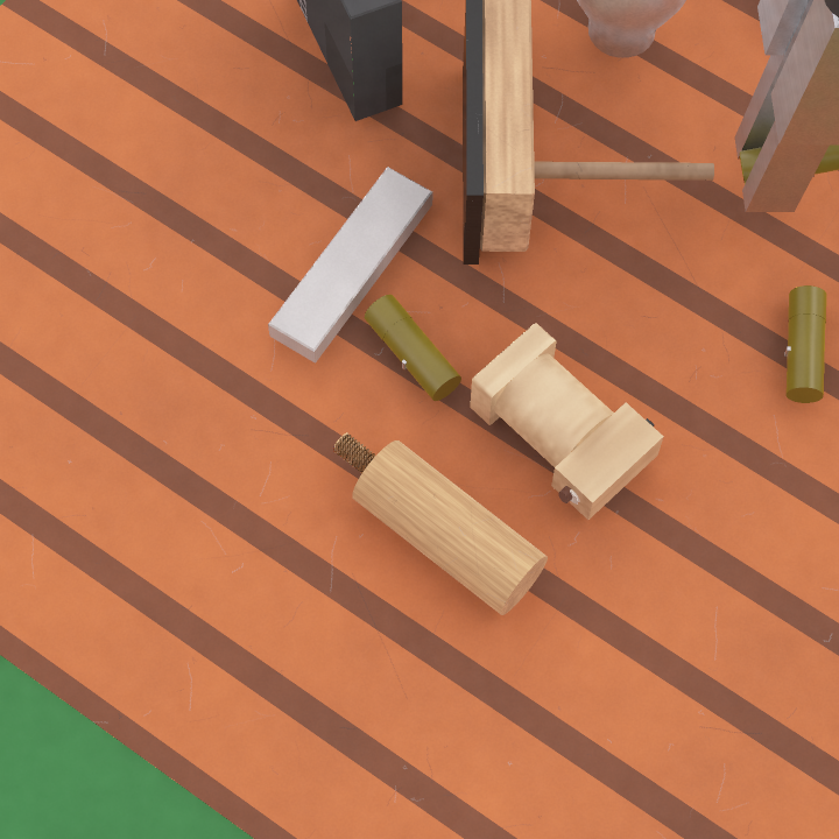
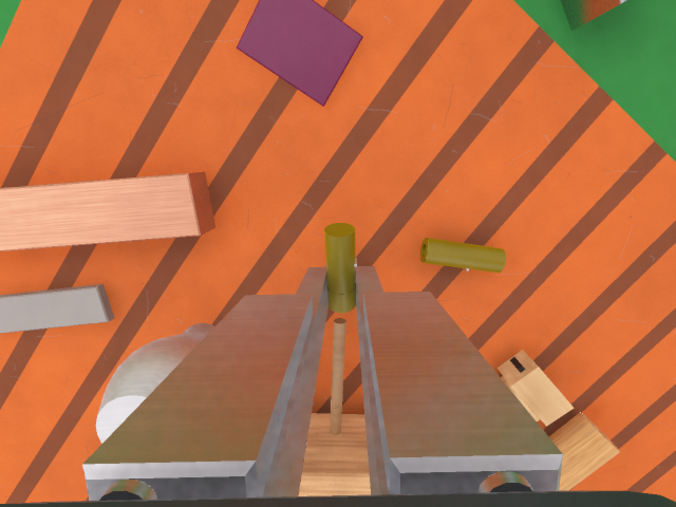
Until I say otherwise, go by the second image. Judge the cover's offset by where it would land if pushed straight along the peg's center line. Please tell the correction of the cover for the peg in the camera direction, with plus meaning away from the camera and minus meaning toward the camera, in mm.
+2.6 mm

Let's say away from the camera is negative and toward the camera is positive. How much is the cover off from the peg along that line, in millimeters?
+2.6 mm

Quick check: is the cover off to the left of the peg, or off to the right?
It's off to the right.

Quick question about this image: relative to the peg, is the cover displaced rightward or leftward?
It's displaced rightward.

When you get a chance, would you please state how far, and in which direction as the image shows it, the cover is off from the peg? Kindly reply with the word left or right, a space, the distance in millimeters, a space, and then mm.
right 0.7 mm

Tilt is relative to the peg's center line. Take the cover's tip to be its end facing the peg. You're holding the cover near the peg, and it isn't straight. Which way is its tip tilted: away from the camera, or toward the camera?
away

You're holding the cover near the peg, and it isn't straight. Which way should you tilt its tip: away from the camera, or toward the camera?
toward

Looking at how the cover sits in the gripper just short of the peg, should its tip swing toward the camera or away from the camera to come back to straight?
Its tip should swing 16° toward the camera.

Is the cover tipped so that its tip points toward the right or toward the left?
Its tip points toward the right.
